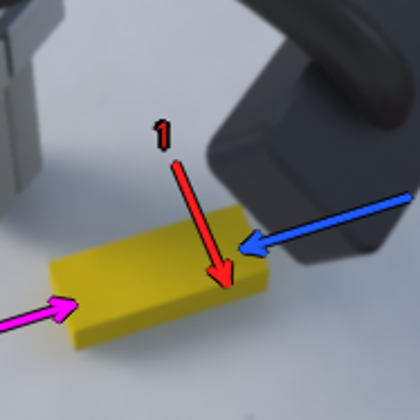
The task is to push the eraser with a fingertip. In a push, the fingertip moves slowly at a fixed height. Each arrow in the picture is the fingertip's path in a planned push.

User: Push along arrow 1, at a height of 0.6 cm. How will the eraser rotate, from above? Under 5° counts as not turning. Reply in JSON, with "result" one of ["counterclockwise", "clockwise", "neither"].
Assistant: {"result": "clockwise"}
